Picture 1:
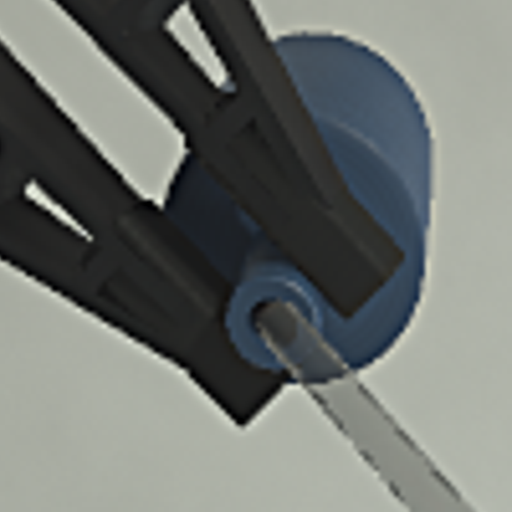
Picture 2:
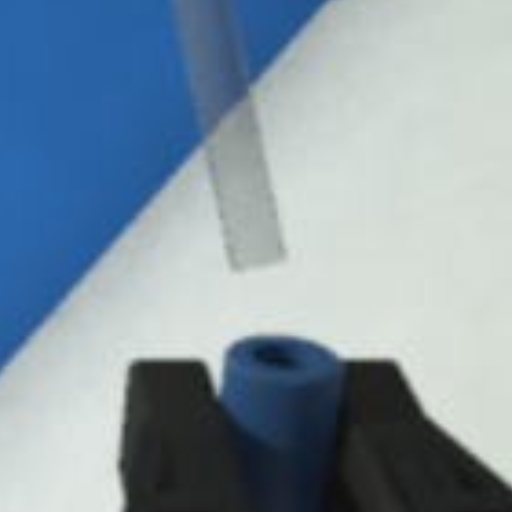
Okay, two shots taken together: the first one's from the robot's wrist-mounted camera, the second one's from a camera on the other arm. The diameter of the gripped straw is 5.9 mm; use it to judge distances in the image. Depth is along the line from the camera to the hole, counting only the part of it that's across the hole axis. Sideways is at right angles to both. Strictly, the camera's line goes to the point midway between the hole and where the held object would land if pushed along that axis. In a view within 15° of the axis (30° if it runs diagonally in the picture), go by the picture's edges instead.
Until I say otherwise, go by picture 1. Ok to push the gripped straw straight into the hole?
No. Tilt the gripped straw's back end 28.9° left, pivoting on its leading end. Shift the gripped straw 0.6 mm left and 4.2 mm away from the camera. Then guide it straight in.
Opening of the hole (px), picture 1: [272, 325]
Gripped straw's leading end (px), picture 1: [278, 322]
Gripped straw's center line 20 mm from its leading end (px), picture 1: [340, 394]
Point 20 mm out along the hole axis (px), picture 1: [258, 374]
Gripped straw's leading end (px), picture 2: [259, 266]
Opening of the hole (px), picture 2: [283, 356]
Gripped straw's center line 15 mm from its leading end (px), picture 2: [229, 127]
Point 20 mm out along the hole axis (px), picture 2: [306, 179]
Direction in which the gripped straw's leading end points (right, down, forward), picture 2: [0.21, 0.98, -0.01]
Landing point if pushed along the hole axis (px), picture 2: [248, 361]
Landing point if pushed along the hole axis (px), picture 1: [285, 296]
